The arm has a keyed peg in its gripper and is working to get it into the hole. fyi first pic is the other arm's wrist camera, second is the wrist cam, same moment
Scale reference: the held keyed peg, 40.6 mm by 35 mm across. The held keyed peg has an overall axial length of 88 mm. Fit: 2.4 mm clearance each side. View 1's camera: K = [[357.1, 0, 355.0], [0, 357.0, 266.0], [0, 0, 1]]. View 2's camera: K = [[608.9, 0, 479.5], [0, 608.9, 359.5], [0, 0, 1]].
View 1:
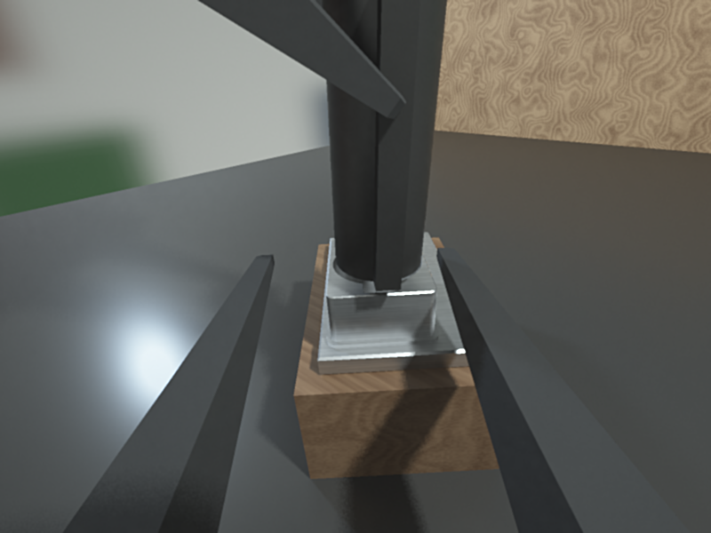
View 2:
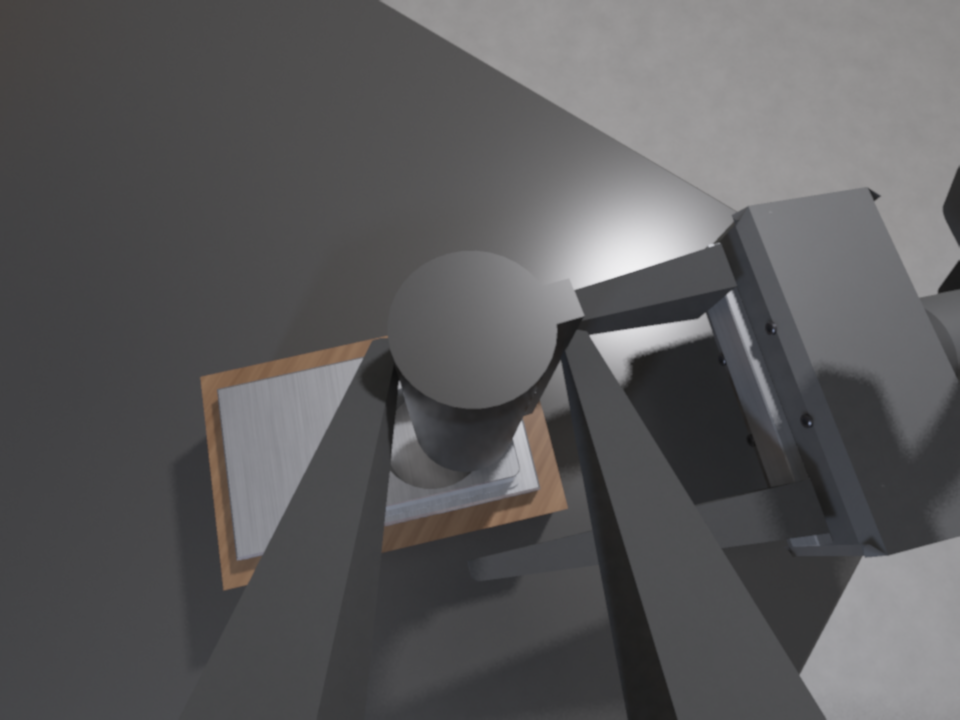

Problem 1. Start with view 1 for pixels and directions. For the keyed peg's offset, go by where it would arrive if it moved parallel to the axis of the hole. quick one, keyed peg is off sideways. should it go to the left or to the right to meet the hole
to the left
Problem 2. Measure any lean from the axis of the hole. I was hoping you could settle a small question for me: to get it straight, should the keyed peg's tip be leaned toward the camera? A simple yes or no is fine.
Yes
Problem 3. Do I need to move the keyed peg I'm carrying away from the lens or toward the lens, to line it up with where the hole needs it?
I need to move it away from the lens.
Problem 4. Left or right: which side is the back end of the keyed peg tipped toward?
Right
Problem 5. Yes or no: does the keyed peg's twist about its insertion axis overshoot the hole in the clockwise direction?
No
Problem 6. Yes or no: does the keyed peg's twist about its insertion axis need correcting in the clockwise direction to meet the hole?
Yes
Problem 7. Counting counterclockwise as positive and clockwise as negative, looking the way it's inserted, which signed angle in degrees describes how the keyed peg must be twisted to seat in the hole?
-5°
